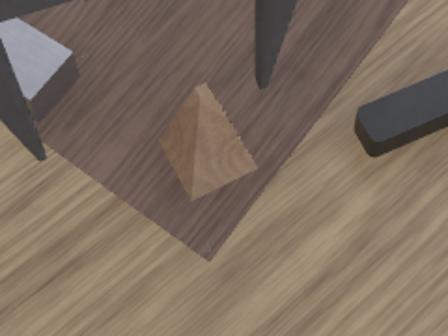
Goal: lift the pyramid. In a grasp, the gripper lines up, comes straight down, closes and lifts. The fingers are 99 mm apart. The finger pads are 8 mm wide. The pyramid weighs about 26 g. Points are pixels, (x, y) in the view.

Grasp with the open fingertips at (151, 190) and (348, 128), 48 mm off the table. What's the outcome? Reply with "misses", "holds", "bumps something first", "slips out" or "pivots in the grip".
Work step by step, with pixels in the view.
Way in: clear.
Between the pads: nothing. They close 18 mm to the side of it.
Answer: misses
